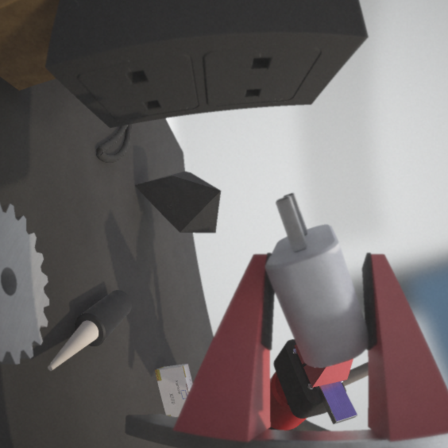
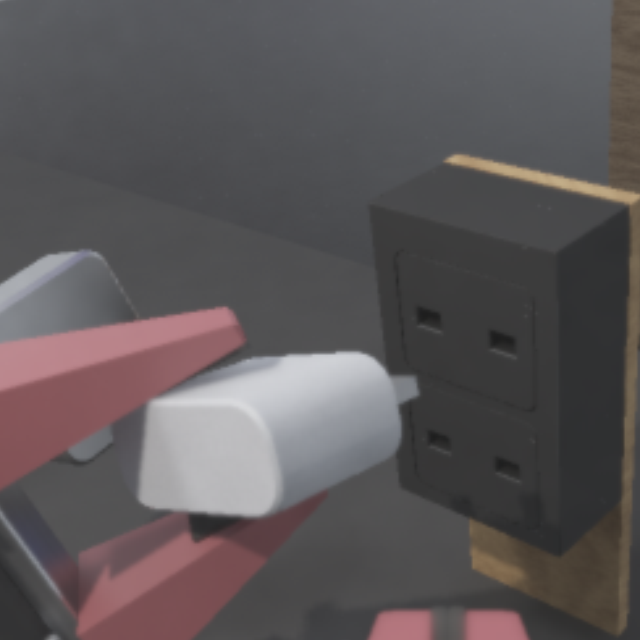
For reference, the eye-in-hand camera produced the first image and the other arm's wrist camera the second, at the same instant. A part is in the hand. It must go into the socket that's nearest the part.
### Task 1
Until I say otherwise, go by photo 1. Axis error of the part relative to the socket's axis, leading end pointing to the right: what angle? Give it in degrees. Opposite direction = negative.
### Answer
-11
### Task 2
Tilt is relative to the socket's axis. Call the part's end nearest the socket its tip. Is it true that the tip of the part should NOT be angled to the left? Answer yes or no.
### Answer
yes
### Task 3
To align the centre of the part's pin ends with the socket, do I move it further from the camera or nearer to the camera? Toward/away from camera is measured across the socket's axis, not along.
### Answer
nearer
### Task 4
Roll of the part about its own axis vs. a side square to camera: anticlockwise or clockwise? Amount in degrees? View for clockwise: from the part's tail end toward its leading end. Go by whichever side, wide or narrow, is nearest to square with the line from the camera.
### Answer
anticlockwise, 5°
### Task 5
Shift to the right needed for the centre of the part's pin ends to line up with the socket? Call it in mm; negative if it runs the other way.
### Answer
-4.8
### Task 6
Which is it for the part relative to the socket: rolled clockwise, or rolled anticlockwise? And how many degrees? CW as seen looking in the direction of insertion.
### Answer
anticlockwise, 17°
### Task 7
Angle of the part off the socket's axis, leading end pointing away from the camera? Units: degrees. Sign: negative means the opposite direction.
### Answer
-4
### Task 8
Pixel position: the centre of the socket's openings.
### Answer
(256, 80)
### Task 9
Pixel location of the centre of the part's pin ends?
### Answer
(285, 195)
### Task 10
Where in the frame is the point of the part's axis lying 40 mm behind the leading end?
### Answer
(326, 308)
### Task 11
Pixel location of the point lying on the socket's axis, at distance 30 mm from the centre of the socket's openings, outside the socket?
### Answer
(266, 171)
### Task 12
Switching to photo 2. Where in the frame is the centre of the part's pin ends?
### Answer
(366, 386)
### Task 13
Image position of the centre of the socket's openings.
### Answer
(464, 331)
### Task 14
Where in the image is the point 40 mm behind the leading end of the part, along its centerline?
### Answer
(226, 444)
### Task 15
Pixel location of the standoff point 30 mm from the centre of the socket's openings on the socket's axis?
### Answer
(380, 387)
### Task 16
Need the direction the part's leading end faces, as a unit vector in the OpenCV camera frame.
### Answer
[0.60, -0.33, 0.73]
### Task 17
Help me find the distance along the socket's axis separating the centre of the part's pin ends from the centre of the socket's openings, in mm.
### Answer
37.9 mm
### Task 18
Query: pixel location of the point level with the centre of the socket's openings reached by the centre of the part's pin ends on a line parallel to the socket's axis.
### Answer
(476, 314)
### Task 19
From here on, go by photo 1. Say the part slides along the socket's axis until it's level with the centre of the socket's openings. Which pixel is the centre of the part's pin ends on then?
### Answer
(271, 84)
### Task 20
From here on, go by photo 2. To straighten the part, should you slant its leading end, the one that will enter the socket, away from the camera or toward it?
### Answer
toward
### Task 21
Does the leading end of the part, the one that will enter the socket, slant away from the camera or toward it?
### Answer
away
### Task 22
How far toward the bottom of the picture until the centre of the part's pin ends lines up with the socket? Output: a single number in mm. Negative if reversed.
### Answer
1.8
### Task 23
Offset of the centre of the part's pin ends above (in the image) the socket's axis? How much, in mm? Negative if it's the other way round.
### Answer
1.8
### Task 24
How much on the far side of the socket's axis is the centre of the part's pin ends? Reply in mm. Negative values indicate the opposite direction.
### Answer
-6.6
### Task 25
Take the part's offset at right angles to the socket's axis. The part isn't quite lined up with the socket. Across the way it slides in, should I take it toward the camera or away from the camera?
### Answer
away
